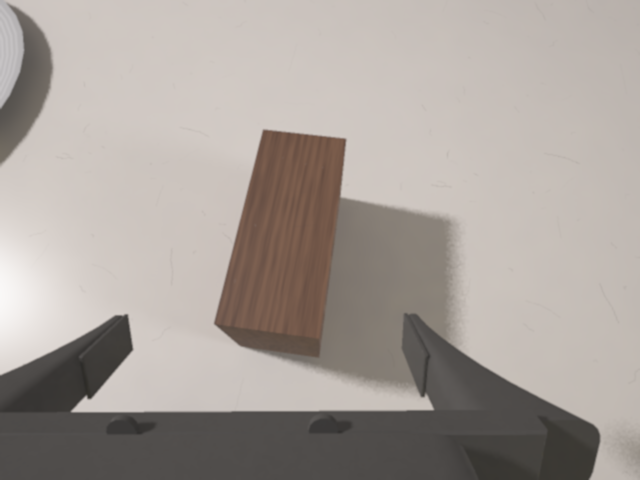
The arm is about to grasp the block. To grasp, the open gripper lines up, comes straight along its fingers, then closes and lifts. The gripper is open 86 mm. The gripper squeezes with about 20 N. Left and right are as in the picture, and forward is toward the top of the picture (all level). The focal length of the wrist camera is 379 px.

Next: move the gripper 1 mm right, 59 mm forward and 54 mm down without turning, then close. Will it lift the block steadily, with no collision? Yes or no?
Yes

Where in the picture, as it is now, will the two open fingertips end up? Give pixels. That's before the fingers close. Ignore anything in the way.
(205, 235) and (373, 235)
